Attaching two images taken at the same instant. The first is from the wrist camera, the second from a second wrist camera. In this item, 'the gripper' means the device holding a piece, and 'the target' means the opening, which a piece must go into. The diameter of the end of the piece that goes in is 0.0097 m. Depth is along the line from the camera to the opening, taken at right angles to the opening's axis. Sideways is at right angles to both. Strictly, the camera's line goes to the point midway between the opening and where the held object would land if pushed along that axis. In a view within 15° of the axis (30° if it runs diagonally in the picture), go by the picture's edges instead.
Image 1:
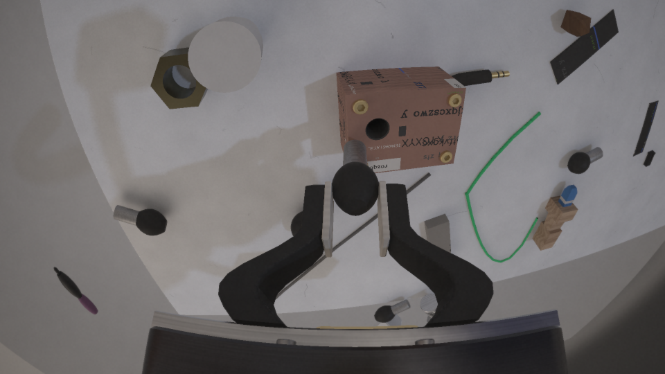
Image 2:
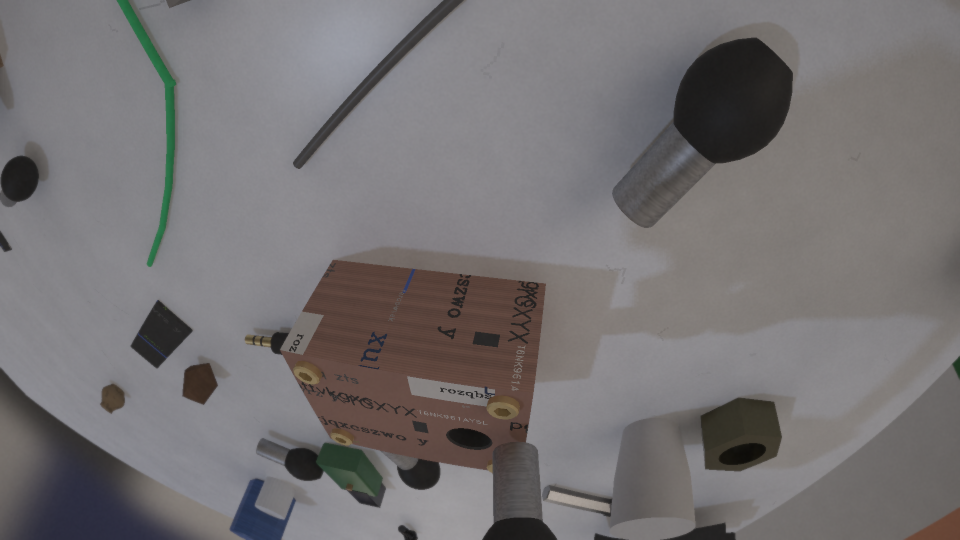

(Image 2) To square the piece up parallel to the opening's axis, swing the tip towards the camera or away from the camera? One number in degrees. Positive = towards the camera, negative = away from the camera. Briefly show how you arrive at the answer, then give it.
If it were straight, the piece would be seen about 65° from end-on
It's seen about 65° from end-on
Its rear end leans 65 - 65 = 0°
=> 0
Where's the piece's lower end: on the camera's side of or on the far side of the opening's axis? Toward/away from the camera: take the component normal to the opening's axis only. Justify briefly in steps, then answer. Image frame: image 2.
Image 2: tip at [515, 451], opening at [469, 439]
Image 1: tip at [354, 148], opening at [377, 129]
Let g be the gap along the axis, d the offset away from image 2's camera, and s the offset to the right in image 2
s ≈ 10.5 mm
In image 2 it looks 0.5 mm out along the axis: 0.9 g + 0.43 d - 0.02 s = 0.5
In image 1 it looks 3.0 mm out along the axis: 0.53 g - 0.75 d - 0.4 s = 3.0
Solving: g = 4.0 mm, d = -6.8 mm
=> camera's side
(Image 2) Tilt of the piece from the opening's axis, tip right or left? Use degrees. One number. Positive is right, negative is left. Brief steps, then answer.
Tip at [515, 451]
10 mm back along its center line: [517, 494]
If it were straight, that would be at [508, 493]
The difference has a component of 8.4 px right
At about 4.92 px/mm, that's 8.4 / 4.92 = 1.7 mm
Its rear end leans asin(1.7 / 10) = 10° that way, so its tip points left
=> -10
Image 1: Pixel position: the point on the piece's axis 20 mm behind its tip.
[355, 177]
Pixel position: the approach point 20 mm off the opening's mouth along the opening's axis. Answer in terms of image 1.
[390, 154]
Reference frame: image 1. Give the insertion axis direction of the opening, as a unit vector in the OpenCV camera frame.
[-0.13, -0.63, 0.77]
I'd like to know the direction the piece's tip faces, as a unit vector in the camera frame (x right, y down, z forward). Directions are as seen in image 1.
[0.04, -0.64, 0.77]
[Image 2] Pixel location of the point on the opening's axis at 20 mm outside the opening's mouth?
[451, 519]
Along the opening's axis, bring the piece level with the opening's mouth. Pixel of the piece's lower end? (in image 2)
[517, 434]
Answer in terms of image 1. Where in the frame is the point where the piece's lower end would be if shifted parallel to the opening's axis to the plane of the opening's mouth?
[353, 143]
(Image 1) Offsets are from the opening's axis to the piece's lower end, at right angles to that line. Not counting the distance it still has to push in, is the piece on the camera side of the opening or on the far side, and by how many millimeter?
On the far side, 2.1 mm.
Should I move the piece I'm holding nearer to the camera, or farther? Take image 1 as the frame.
I should move it nearer.
